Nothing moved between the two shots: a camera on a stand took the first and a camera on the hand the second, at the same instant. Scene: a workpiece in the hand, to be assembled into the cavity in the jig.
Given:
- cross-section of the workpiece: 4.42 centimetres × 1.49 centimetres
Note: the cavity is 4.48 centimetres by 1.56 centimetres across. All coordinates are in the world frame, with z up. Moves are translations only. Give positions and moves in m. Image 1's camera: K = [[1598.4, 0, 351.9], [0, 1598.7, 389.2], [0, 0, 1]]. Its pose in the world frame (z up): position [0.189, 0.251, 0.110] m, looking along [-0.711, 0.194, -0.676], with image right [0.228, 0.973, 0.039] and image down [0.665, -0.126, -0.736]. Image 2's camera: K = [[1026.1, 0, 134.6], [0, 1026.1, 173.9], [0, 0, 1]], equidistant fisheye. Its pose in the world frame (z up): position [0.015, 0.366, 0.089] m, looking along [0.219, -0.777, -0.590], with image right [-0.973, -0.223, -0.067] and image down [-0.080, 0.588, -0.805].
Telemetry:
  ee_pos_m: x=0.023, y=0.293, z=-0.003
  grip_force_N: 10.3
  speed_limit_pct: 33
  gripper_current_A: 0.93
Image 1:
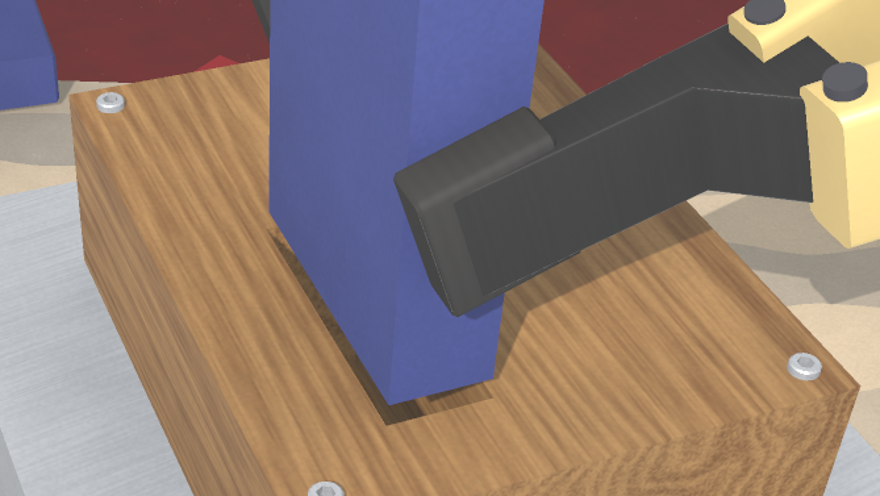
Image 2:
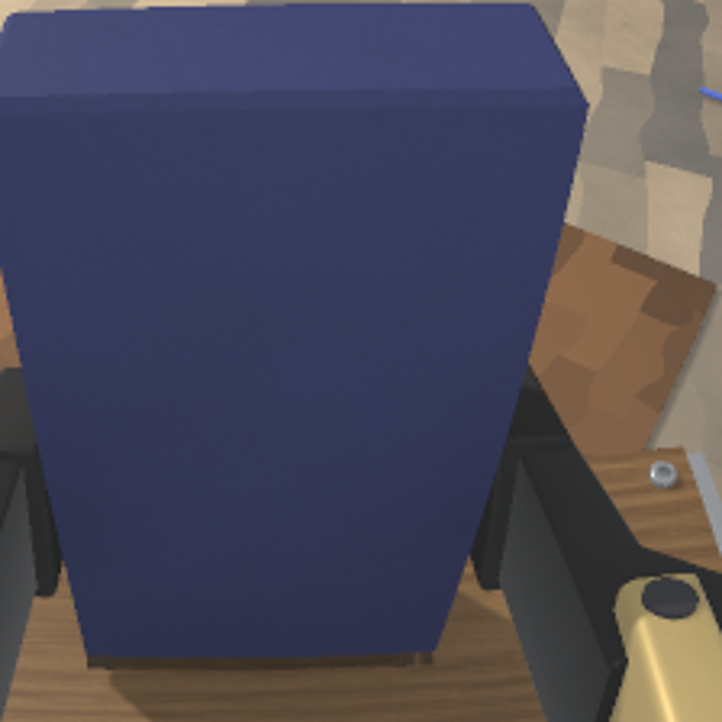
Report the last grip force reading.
10.3 N

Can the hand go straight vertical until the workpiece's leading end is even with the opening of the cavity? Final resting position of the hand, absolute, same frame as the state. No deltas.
x=0.023, y=0.293, z=-0.005

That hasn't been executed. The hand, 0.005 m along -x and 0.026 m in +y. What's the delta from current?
x=-0.005, y=0.026, z=0.000
